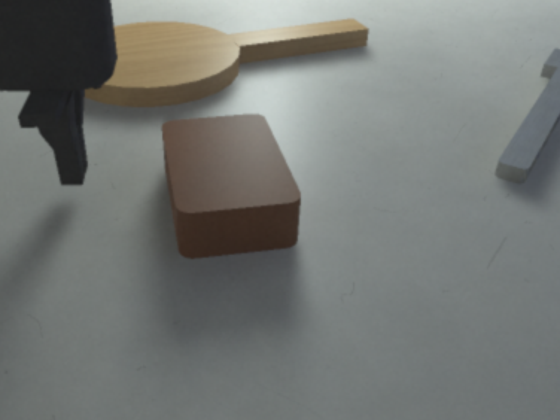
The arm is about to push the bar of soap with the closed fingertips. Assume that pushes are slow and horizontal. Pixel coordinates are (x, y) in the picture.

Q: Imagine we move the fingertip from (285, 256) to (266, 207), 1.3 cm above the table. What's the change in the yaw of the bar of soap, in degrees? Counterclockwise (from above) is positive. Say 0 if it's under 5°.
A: 9
